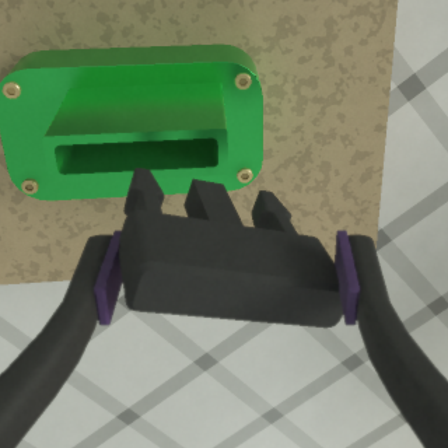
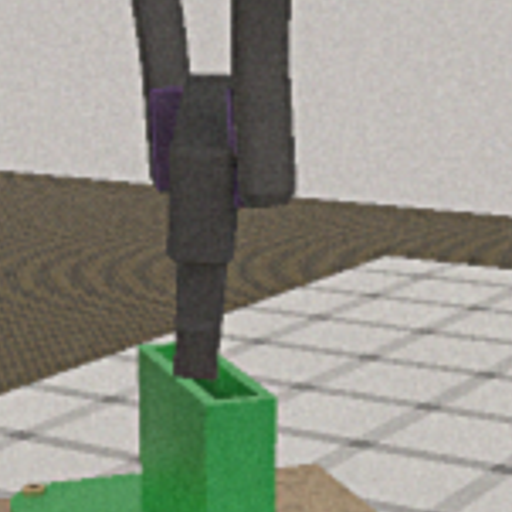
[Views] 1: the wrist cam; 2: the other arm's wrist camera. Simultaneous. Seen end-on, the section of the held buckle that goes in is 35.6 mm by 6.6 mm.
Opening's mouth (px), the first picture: (138, 156)
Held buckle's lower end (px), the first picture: (203, 193)
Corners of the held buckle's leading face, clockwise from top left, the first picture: (135, 167), (273, 192), (264, 217), (126, 194)
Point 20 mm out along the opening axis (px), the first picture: (129, 202)
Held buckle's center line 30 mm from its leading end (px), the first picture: (238, 277)
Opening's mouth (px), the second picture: (203, 369)
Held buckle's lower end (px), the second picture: (200, 334)
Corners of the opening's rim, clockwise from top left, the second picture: (151, 346), (192, 343), (260, 395), (215, 400)
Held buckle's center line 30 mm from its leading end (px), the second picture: (209, 149)
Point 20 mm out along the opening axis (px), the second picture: (201, 251)
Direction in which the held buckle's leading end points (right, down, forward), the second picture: [-0.04, 0.90, 0.44]
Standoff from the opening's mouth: 9.8 mm
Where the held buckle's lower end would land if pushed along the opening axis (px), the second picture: (201, 394)
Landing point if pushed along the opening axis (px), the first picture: (202, 172)

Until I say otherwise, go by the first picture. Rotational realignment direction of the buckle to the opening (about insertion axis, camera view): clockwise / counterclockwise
counterclockwise

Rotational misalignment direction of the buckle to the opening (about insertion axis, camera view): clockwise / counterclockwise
clockwise

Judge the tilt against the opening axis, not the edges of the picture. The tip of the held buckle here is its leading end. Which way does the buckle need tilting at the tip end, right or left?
Right

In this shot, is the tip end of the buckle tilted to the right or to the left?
It's tilted to the left.

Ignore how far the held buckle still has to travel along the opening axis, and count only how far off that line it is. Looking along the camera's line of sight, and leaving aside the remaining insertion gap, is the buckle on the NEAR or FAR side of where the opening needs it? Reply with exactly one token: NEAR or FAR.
FAR

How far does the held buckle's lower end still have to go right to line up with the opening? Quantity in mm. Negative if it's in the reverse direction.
-14.9

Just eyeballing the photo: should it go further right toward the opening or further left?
It should go further left.

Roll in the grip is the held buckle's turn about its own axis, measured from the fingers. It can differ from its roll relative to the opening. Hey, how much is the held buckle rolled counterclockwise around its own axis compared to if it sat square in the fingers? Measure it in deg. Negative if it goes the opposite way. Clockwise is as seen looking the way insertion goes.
-20.0
